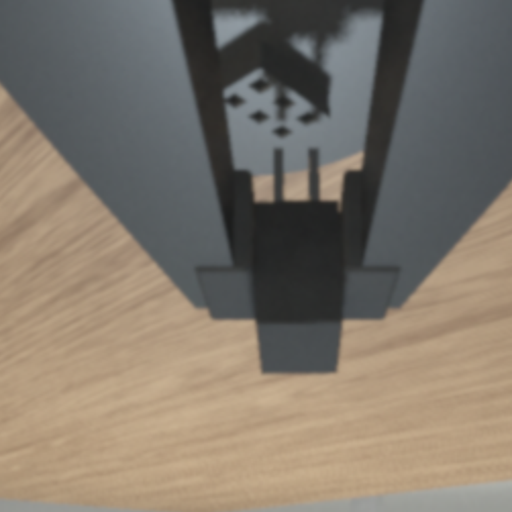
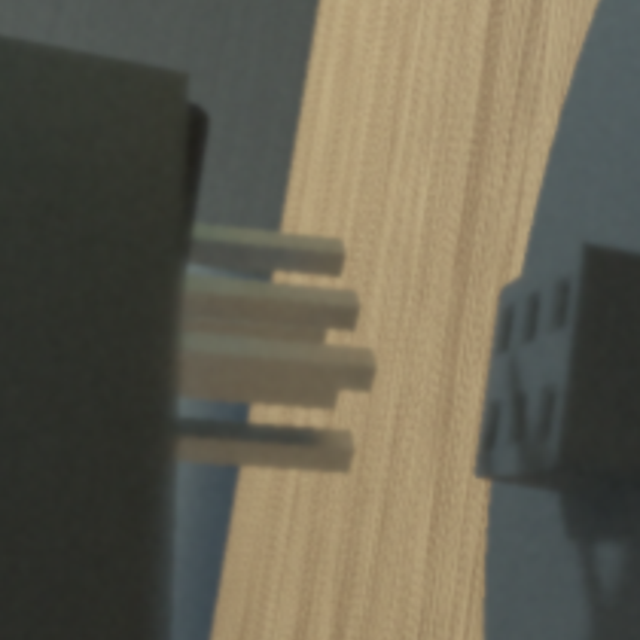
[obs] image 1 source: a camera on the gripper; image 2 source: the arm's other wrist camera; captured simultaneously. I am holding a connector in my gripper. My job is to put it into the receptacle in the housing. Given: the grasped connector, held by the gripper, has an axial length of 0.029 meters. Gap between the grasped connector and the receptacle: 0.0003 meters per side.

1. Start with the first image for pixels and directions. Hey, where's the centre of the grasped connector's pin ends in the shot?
(296, 174)

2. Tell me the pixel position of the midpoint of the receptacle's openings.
(271, 110)

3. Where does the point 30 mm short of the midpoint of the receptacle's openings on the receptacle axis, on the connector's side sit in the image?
(270, 300)

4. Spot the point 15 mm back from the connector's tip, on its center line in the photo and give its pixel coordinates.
(297, 260)

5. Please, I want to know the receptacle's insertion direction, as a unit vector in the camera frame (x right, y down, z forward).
[0.00, -0.97, 0.23]

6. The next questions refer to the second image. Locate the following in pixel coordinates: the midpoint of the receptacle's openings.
(524, 368)

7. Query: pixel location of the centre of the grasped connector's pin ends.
(345, 351)

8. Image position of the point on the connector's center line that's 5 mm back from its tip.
(251, 342)

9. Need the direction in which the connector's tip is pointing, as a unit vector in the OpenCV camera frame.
[0.97, 0.11, 0.22]

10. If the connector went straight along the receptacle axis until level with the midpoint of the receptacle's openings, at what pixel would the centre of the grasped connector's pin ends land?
(497, 379)

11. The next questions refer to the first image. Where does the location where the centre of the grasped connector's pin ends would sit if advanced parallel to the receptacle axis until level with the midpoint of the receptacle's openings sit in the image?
(296, 126)

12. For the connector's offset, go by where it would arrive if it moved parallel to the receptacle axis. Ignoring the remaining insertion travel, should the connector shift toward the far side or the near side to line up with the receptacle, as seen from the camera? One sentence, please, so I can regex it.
It should shift toward the near side.

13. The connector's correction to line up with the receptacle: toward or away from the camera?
Toward

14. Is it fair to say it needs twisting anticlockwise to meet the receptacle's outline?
Yes

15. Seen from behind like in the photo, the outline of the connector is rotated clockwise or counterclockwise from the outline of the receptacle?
clockwise

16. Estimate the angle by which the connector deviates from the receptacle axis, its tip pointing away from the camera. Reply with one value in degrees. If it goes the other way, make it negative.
+8

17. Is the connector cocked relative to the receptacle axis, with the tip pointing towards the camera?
no

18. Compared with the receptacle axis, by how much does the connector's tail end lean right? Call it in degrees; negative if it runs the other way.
+1

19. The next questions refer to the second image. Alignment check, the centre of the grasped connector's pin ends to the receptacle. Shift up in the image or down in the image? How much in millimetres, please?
0.8 mm up

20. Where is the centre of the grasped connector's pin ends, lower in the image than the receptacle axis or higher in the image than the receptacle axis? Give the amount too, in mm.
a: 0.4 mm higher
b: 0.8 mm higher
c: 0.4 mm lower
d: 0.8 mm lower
d
